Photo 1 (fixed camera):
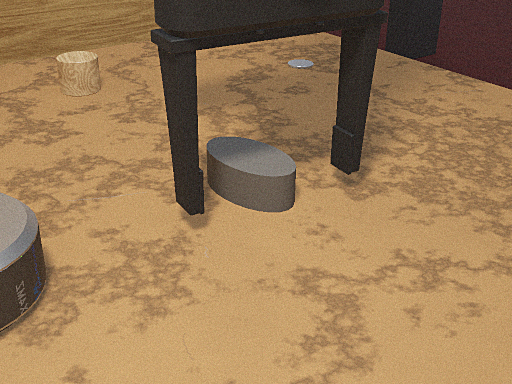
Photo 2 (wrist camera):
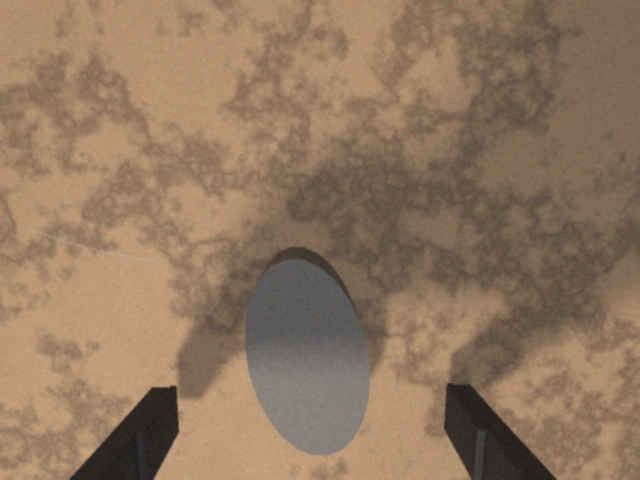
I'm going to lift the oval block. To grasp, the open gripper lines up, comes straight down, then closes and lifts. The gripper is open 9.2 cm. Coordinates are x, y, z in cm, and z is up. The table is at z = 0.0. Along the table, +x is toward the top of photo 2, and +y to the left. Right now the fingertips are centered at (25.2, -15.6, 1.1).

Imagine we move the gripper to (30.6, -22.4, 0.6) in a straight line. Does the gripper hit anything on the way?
Yes.
